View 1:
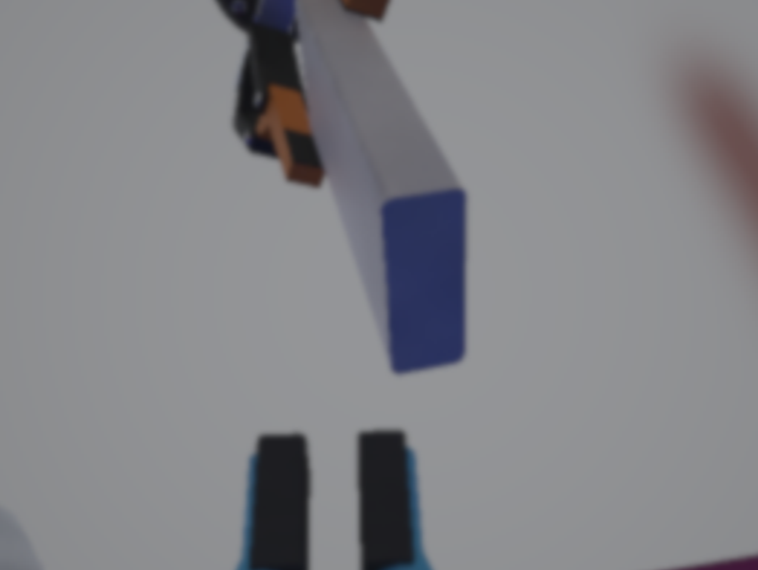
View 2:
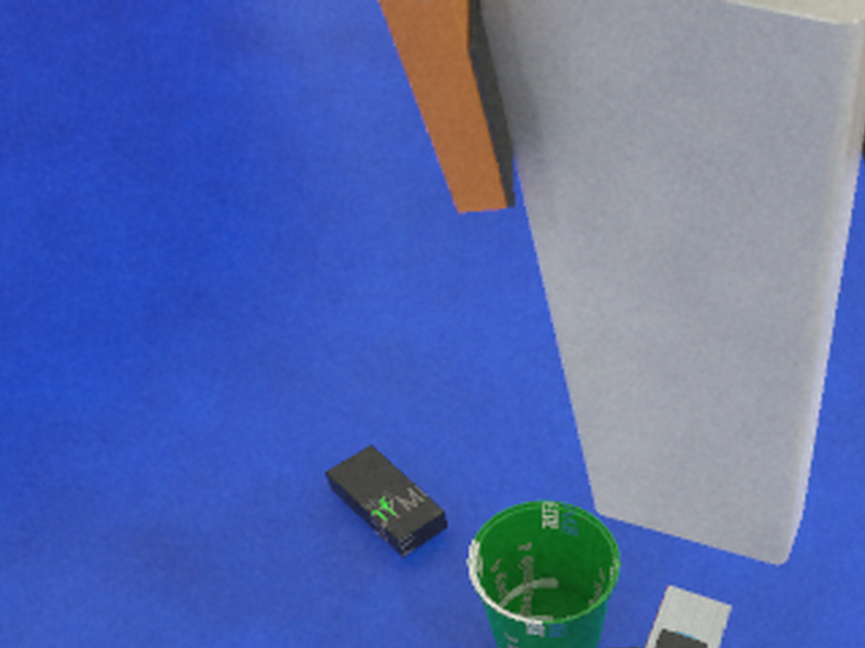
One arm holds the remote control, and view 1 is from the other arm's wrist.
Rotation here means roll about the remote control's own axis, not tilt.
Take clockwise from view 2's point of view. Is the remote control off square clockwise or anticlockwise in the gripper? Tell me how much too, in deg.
24 degrees clockwise
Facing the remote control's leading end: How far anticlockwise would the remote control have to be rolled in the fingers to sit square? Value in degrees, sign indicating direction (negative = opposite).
-24
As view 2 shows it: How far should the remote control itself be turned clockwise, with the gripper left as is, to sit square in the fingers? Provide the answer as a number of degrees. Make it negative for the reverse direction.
-24
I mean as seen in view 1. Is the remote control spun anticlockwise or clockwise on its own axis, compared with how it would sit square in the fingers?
anticlockwise
